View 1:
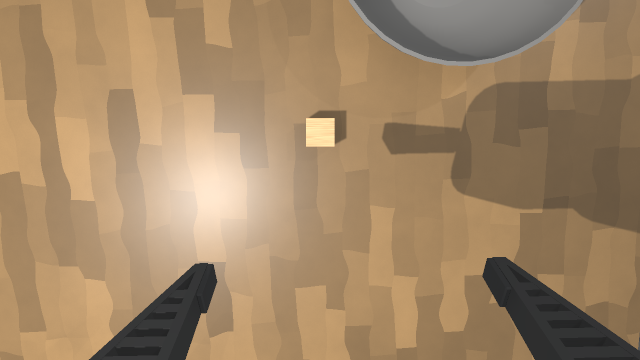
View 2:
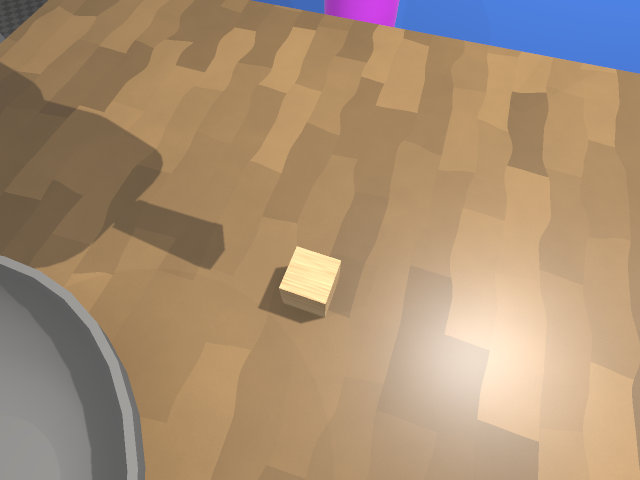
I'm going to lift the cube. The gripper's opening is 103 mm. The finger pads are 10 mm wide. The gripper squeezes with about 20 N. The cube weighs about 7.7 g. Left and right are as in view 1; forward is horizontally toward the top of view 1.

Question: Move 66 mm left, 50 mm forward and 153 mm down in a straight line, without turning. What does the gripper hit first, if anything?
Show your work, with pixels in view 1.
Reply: Path of the gripper's tip: (349, 269) to (251, 132)
Height above the table: 188 mm to 35 mm
Nothing is in the way.
Answer: Nothing
